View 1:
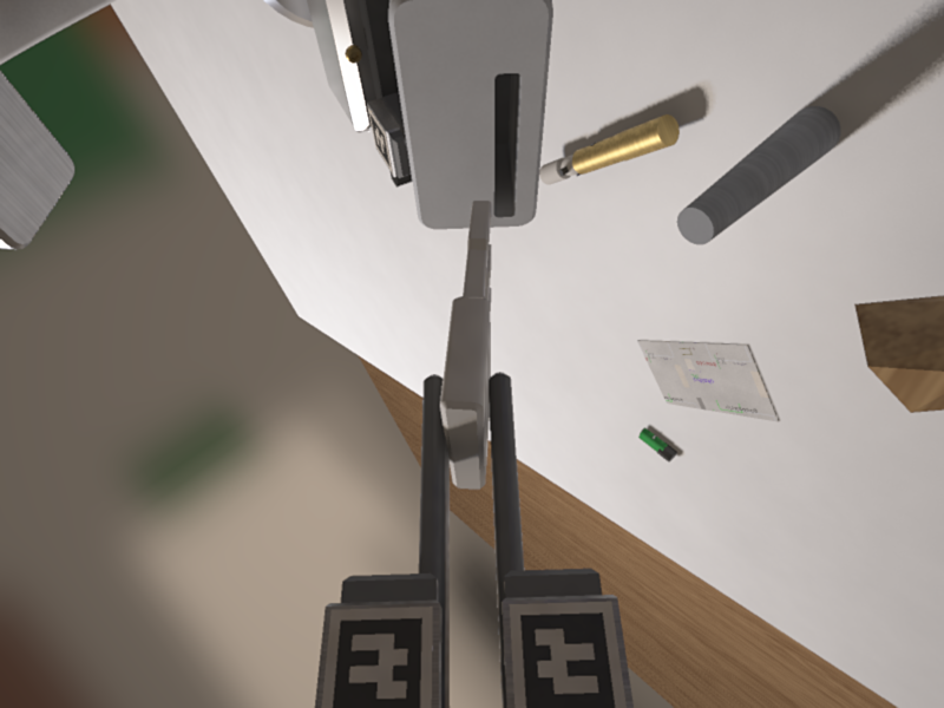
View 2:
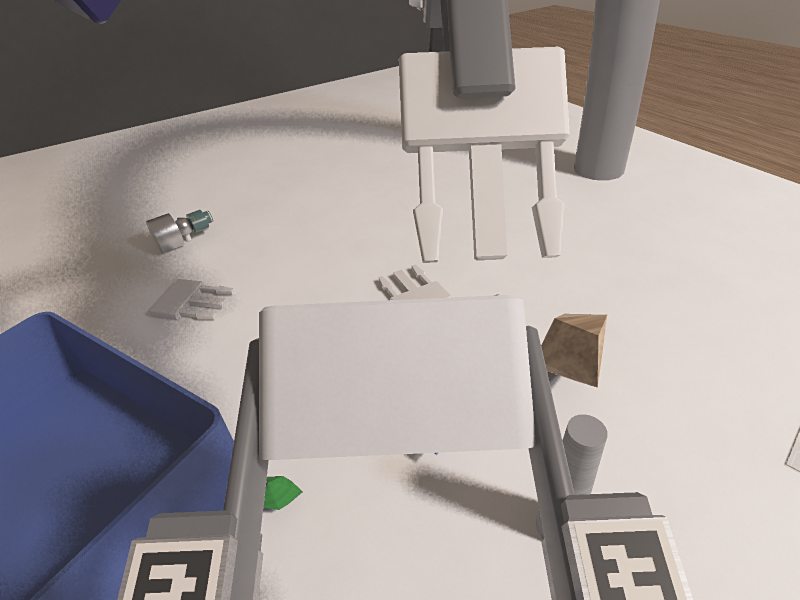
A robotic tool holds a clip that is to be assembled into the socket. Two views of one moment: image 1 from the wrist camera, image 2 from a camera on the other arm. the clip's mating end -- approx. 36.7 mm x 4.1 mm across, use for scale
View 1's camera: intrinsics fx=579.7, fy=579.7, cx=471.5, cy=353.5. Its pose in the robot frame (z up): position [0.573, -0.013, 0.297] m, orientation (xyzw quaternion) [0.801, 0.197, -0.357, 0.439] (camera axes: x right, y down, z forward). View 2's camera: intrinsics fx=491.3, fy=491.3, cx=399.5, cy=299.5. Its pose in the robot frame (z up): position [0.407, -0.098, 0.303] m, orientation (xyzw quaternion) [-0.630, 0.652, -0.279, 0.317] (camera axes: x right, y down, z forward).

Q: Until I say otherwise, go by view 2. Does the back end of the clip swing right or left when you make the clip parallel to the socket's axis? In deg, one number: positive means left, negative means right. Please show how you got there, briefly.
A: Leading end at (490, 259)
30 mm back along its center line: (484, 138)
If it were straight, that would be at (481, 143)
The difference has a component of 2.0 px right
At about 4.05 px/mm, that's 2.0 / 4.05 = 0.5 mm
Its back end leans asin(0.5 / 30) = 1° that way, so its leading end points left
=> +1

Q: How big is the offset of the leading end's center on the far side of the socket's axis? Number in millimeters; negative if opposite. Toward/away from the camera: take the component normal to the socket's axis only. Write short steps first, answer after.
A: View 2: leading end at (490, 259), socket at (414, 312)
View 1: leading end at (483, 252), socket at (506, 154)
Let g be the gap along the axis, d the offset away from view 2's camera, and s the offset to the right in view 2
s ≈ 19.5 mm
In view 2 it looks 12.0 mm out along the axis: 0.99 g - 0.13 d + 0.01 s = 12.0
In view 1 it looks -7.4 mm across the axis (right is positive): 0.98 d - 0.19 s = -7.4
Solving: g = 11.4 mm, d = -3.8 mm
=> -3.8

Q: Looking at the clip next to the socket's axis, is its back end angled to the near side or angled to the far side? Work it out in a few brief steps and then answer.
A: Leading end at (490, 259)
30 mm back along its center line: (484, 138)
If it were straight, that would be at (481, 143)
The difference has a component of 5.6 px to the near side
At about 1.9 px/mm, that's 5.6 / 1.9 = 2.9 mm
Its back end leans asin(2.9 / 30) = 6° that way, so its leading end points to the far side
=> Near side

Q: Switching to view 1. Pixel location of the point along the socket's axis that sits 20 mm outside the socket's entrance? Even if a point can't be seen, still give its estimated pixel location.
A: (511, 219)

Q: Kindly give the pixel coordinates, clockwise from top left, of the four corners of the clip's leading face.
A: (472, 200), (491, 200), (491, 296), (476, 295)

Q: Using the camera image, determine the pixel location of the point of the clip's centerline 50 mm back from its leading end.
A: (465, 448)

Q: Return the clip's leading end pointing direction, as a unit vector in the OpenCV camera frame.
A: [0.08, -0.85, 0.53]

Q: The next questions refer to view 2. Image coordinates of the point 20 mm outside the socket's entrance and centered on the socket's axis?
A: (410, 235)

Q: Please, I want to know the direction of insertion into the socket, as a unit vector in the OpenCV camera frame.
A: [0.05, 0.99, -0.16]

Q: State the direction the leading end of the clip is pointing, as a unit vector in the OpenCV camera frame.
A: [0.04, 1.00, -0.06]

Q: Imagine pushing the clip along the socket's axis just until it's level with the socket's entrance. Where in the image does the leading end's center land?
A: (494, 305)

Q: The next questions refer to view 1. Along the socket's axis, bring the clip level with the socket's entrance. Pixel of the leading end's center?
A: (481, 218)

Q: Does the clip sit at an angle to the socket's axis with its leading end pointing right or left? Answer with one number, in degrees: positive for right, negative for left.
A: +6

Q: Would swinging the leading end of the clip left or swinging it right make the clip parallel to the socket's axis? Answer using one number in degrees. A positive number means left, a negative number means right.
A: +6
